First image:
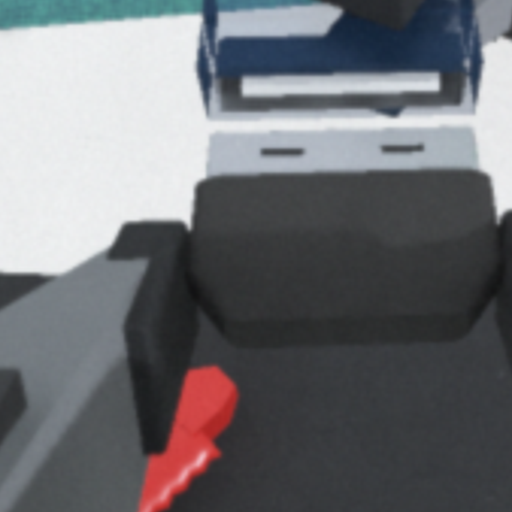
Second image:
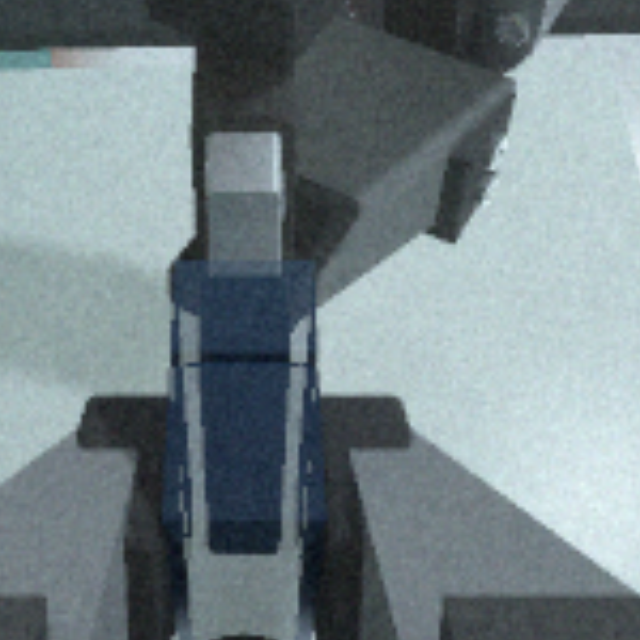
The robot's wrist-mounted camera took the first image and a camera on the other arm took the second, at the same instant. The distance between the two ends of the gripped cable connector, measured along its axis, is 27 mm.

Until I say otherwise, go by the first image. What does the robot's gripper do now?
It's lined up and straight, so guide it straight in.
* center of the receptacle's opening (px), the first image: (341, 92)
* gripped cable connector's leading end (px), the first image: (342, 144)
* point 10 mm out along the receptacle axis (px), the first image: (342, 149)
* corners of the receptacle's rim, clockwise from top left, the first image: (212, 78), (468, 71), (463, 106), (219, 112)
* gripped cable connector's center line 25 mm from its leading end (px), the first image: (347, 318)
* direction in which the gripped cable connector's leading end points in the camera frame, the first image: [-0.04, -0.80, 0.59]
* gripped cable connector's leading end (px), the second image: (244, 316)
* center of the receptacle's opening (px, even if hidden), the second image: (244, 394)
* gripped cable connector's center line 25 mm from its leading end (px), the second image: (244, 134)
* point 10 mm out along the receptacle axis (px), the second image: (244, 308)
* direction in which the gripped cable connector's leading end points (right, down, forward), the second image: [0.00, 0.79, -0.61]
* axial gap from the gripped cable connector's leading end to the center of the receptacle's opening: 9.1 mm
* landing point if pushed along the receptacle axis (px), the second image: (244, 394)
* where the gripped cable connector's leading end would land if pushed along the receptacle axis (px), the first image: (341, 92)
